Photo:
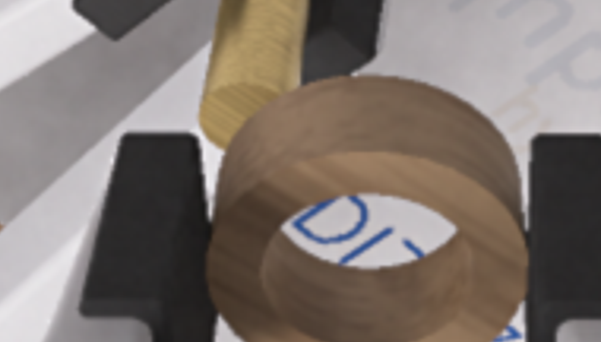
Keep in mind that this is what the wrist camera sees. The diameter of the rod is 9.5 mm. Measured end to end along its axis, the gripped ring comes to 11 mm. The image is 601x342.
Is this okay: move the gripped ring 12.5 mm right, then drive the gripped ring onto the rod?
Not yet. That move goes the wrong way. Move the gripped ring 12.5 mm left. Then push it straight on.
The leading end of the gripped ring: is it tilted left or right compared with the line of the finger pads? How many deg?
2 degrees left
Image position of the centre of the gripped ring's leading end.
x=369, y=193
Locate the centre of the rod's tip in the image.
x=246, y=120
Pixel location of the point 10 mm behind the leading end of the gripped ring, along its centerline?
x=368, y=268
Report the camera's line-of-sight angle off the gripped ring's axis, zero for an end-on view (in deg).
41
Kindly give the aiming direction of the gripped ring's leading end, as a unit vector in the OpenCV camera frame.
[-0.04, -0.62, 0.79]
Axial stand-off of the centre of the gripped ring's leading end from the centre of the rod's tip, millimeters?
11.4 mm
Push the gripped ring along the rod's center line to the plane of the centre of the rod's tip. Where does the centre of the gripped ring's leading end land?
x=374, y=116
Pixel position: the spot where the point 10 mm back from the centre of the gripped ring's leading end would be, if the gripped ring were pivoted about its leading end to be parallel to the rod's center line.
x=364, y=269
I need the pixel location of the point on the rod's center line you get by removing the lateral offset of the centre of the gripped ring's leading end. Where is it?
x=234, y=198
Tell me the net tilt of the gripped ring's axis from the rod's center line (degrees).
2
